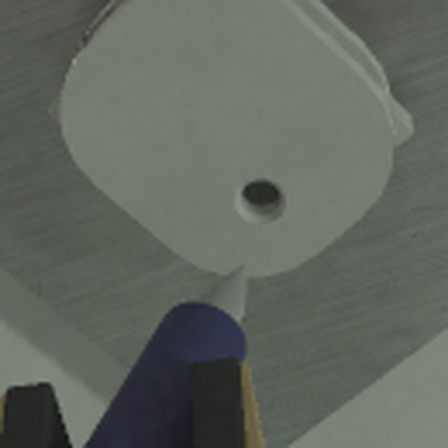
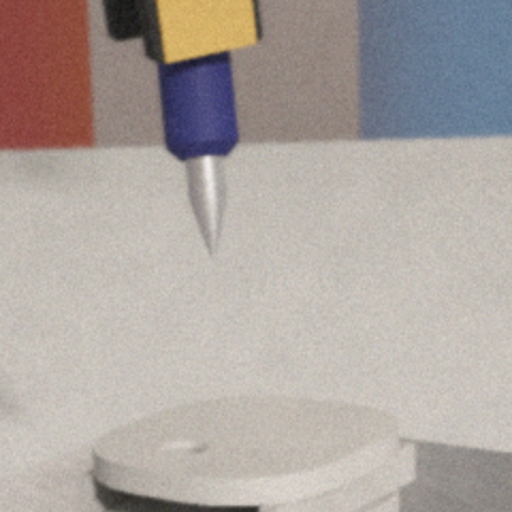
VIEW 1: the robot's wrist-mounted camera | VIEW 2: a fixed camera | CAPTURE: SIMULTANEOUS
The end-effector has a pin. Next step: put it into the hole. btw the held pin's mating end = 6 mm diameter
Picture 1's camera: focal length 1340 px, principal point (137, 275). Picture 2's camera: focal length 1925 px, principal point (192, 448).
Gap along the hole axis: 30.1 mm
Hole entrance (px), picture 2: (183, 447)
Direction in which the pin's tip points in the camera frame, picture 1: [0.36, -0.53, 0.77]
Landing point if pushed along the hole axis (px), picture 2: (219, 443)
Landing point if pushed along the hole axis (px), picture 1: (255, 167)
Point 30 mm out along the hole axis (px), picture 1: (248, 304)
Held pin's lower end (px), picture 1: (243, 268)
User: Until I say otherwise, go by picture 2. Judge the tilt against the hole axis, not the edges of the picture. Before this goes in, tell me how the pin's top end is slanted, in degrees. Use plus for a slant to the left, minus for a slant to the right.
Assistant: +4°
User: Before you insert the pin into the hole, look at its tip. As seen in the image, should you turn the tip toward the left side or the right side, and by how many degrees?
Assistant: The left side, 4 degrees
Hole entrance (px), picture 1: (260, 201)
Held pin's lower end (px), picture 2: (213, 256)
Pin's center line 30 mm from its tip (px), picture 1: (168, 400)
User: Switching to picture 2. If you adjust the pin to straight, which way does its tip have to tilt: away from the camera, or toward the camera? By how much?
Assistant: Away from the camera, 13 degrees
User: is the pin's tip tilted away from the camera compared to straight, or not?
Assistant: no
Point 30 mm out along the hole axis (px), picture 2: (176, 260)
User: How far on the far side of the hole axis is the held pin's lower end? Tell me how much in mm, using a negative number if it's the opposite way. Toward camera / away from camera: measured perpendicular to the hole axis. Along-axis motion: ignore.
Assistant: 1.6
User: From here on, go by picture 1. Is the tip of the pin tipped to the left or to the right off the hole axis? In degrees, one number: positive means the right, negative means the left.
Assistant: 13
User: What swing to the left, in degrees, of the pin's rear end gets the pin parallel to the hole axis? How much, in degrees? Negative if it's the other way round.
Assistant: -13
